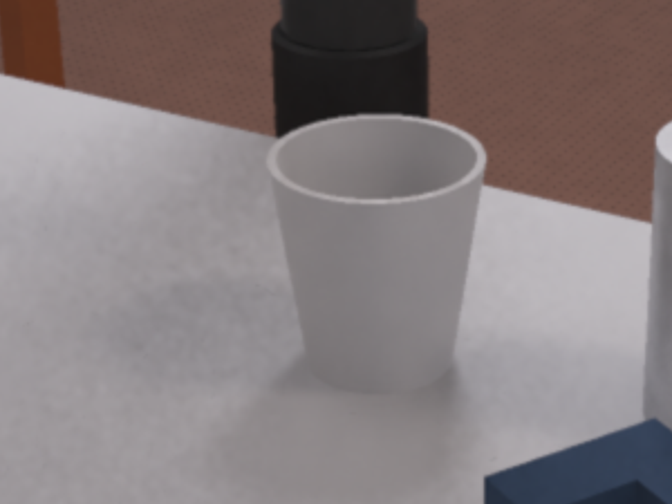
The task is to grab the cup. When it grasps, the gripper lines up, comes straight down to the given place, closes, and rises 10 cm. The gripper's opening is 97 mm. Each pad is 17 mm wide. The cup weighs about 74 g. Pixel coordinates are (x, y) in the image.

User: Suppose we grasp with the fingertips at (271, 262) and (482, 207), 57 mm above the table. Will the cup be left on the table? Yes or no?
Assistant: No
